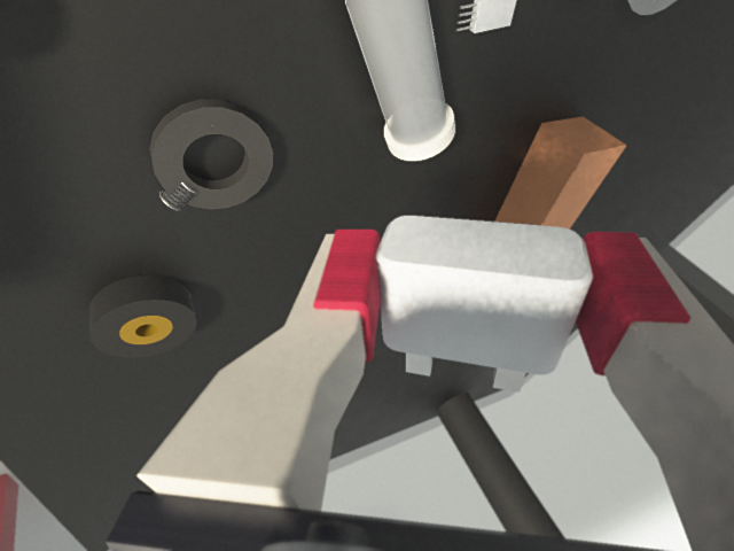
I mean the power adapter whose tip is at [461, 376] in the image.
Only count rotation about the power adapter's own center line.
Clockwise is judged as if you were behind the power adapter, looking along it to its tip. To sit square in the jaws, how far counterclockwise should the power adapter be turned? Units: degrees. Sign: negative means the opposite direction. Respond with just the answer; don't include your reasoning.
9

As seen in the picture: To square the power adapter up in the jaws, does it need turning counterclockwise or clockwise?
Counterclockwise

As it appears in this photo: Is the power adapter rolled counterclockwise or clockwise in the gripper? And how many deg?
Clockwise, 9 degrees

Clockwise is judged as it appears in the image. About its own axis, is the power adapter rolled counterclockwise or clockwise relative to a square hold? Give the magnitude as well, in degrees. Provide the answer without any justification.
Clockwise, 9 degrees

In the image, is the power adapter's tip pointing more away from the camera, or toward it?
Away
